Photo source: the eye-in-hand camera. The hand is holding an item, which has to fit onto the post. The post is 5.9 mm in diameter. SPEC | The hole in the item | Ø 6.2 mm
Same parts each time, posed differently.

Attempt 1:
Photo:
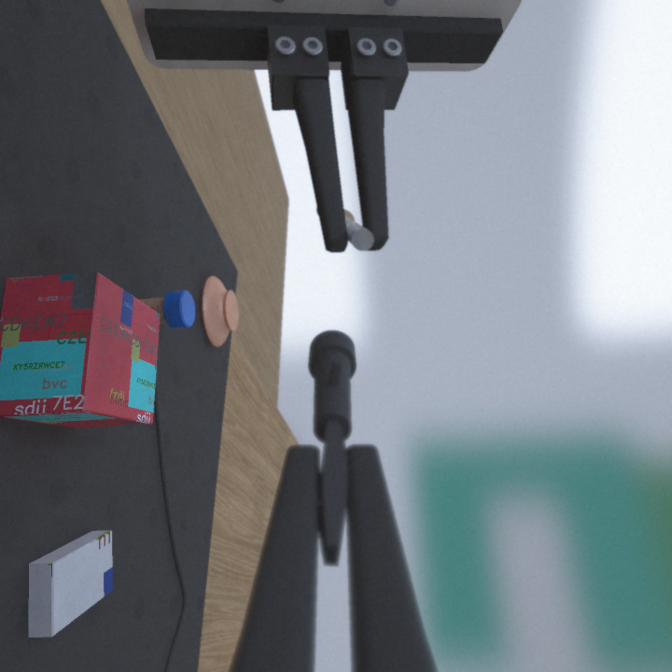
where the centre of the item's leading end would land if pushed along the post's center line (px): [328, 335]
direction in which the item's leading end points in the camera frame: [-0.03, -0.44, 0.90]

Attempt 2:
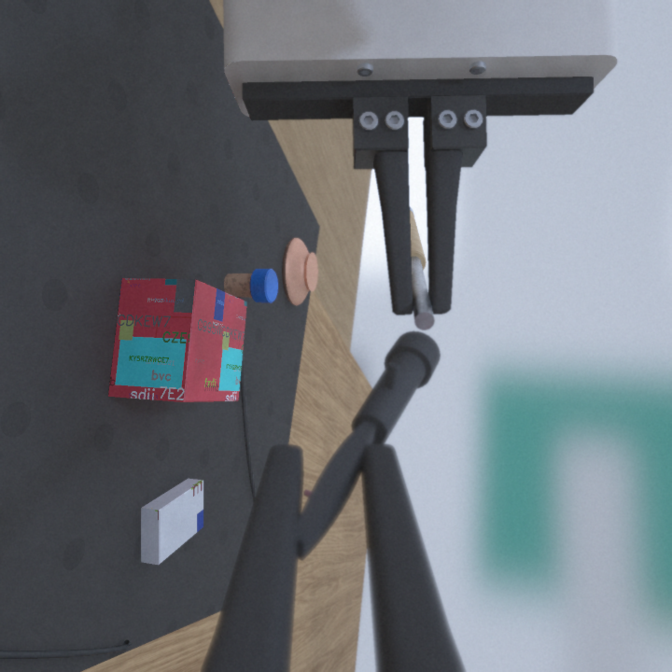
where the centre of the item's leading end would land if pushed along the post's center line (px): [411, 312]
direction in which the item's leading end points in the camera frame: [0.40, -0.44, 0.81]

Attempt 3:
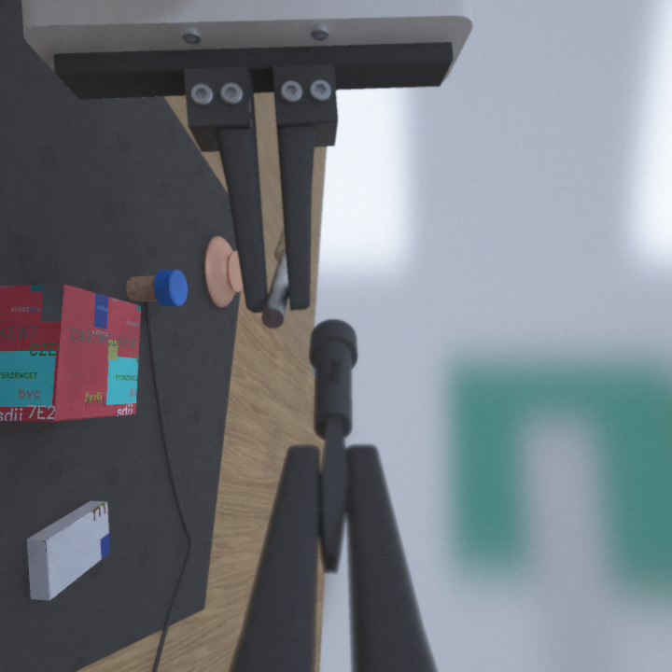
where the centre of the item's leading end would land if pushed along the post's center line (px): [333, 327]
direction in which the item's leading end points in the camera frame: [-0.02, -0.52, 0.86]

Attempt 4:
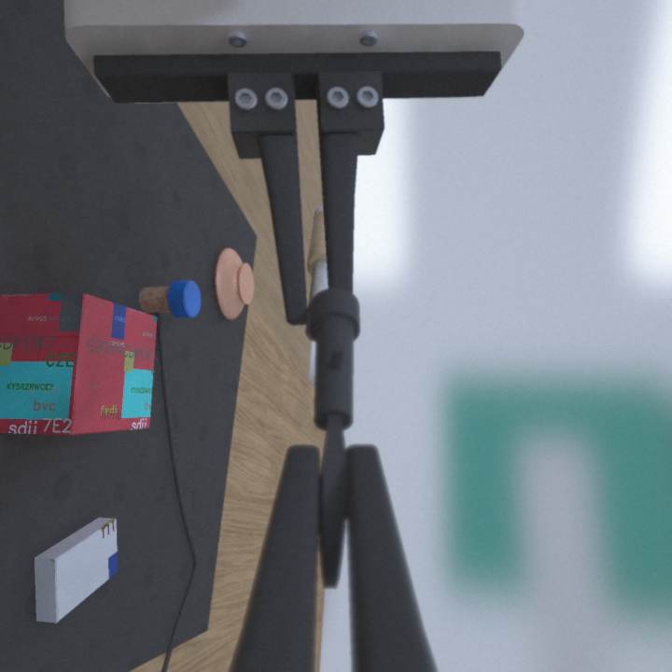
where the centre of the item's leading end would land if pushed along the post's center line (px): [335, 302]
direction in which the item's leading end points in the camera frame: [-0.01, -0.71, 0.70]

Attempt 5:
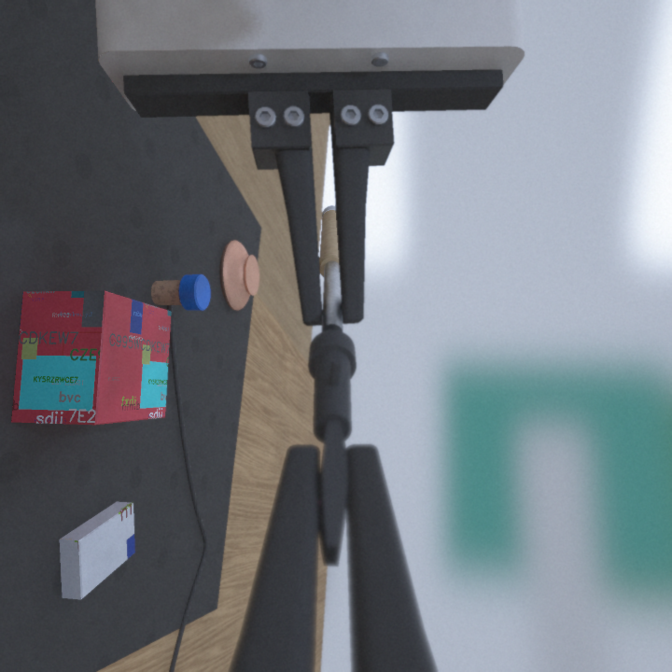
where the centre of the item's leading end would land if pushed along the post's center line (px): [332, 333]
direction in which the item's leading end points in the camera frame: [-0.03, -0.44, 0.90]

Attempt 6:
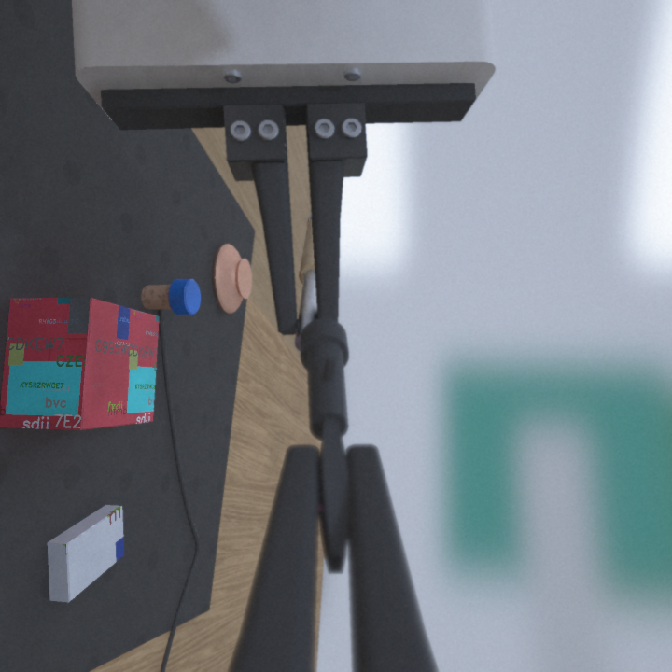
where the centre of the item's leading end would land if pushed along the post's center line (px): [324, 319]
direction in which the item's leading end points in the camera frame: [-0.07, -0.52, 0.85]

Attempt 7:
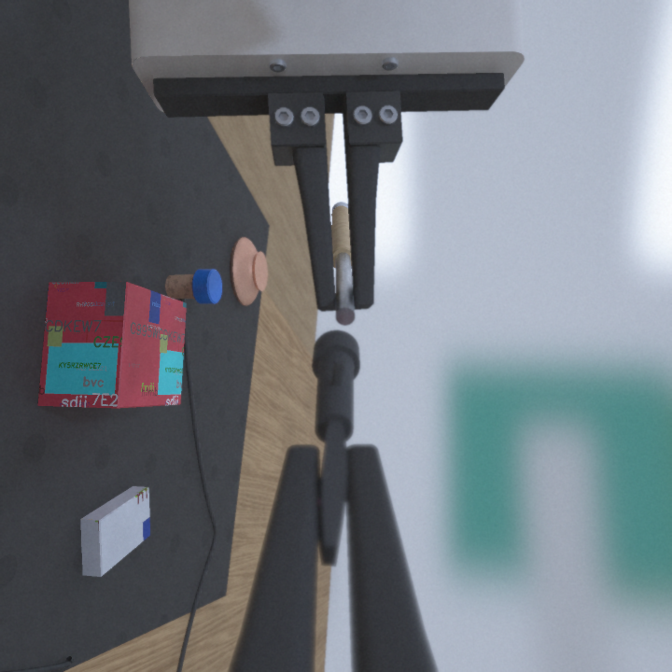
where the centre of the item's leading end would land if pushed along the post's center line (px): [336, 314]
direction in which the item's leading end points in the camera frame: [-0.01, -0.44, 0.90]

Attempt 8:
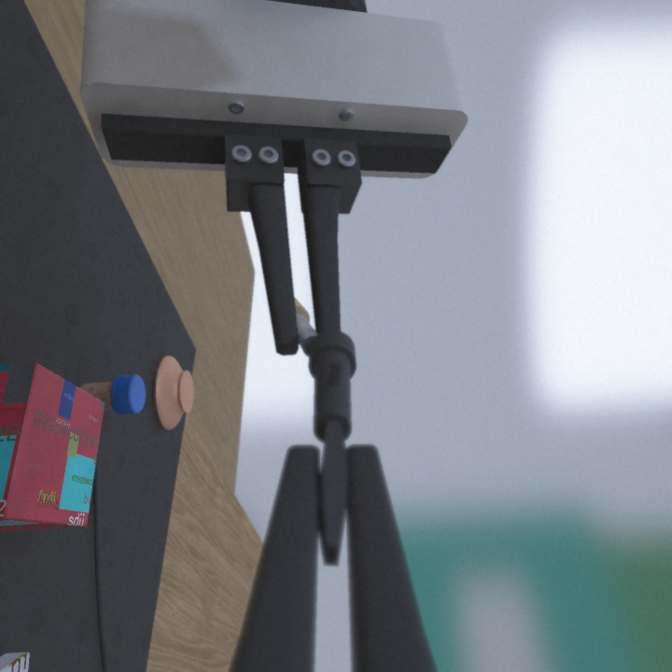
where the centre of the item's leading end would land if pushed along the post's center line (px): [331, 348]
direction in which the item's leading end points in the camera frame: [-0.03, -0.44, 0.90]
